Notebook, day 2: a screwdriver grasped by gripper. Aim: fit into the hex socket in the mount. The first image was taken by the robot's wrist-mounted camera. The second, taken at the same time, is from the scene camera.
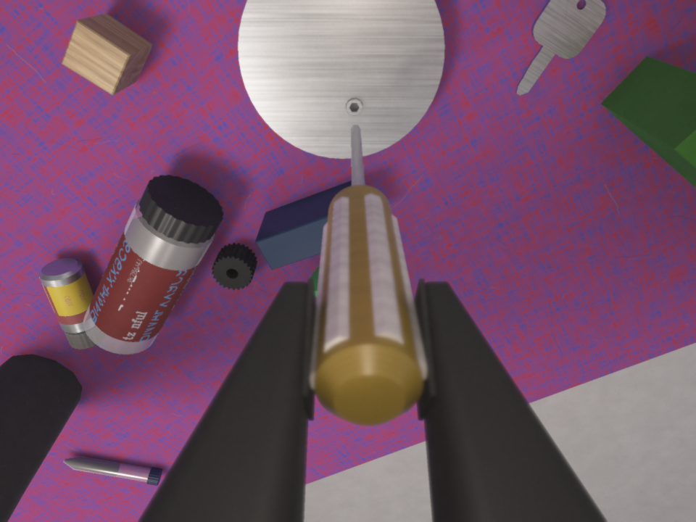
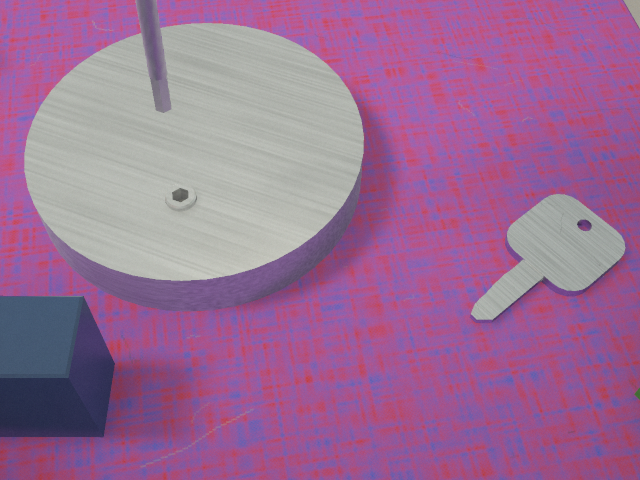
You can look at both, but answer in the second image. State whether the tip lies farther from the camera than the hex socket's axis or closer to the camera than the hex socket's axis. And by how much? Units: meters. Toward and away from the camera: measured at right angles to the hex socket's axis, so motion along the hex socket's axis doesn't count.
closer, 0.0004 m

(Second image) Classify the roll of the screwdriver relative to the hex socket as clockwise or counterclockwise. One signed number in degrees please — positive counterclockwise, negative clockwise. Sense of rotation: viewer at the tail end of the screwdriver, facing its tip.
0

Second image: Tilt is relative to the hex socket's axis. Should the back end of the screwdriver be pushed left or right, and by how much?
Left, 2°

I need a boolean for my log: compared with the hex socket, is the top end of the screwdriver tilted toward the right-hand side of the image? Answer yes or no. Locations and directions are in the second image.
yes
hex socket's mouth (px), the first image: (354, 107)
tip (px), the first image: (355, 128)
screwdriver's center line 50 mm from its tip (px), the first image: (357, 171)
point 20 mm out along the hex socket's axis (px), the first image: (354, 120)
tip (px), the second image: (163, 107)
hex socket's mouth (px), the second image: (180, 195)
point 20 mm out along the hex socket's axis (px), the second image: (169, 143)
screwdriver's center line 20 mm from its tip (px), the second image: (151, 36)
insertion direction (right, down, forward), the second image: [-0.01, 0.55, 0.83]
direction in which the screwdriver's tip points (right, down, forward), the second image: [-0.04, 0.58, 0.82]
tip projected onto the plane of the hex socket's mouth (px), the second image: (182, 195)
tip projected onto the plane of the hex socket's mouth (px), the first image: (355, 107)

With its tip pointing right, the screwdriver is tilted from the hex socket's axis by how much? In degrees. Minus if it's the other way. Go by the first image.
-1

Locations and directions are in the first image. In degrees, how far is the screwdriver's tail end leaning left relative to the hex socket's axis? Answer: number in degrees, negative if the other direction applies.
-1
